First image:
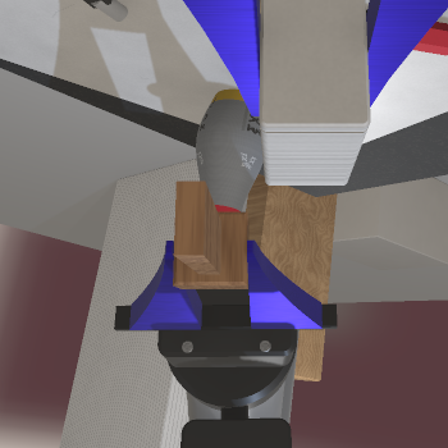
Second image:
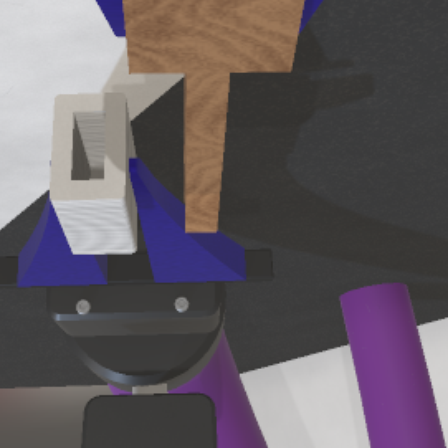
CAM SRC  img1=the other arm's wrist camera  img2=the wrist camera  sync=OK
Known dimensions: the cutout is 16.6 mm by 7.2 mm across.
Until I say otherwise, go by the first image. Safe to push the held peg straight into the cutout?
No. Swing the held peg's back end 2.9 degrees towards the camera, pivoting on its tip. Shift the held peg 27 mm right and 12 mm away from the camera. Then slide it straight in.
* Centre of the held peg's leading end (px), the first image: (189, 217)
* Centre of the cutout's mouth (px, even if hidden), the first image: (305, 123)
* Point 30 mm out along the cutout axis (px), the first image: (301, 162)
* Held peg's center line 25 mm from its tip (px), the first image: (199, 232)
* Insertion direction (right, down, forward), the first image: [0.00, -0.33, -0.95]
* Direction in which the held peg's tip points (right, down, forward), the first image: [0.03, -0.28, -0.96]
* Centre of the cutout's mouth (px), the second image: (88, 144)
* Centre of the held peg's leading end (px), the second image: (199, 195)
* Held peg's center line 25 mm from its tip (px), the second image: (202, 137)
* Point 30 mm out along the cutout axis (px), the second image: (70, 80)
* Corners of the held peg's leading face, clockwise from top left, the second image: (183, 160), (213, 160), (216, 232), (185, 232)
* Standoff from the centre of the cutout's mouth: 11 mm
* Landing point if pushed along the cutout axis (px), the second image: (200, 215)
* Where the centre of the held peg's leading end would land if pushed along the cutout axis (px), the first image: (182, 206)
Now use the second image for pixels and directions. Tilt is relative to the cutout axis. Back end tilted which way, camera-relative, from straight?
Away from the camera.
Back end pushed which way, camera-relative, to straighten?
Toward the camera.
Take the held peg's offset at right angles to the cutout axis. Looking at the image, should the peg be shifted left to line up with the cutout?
Yes
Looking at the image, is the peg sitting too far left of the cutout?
No
